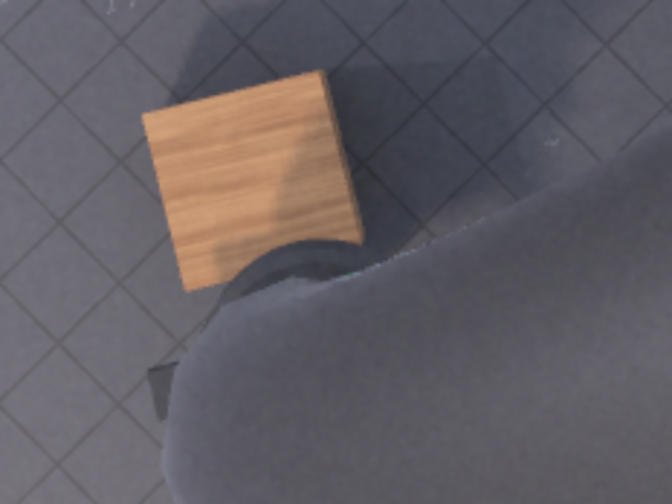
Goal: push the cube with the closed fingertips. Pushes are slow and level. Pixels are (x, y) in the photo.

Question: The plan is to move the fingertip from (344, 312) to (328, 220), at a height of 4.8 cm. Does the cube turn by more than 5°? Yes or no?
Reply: Yes
